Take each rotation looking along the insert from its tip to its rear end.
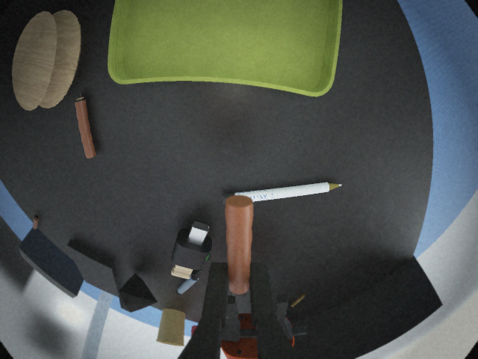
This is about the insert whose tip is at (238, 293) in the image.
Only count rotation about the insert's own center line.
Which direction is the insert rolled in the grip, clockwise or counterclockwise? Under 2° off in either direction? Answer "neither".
counterclockwise
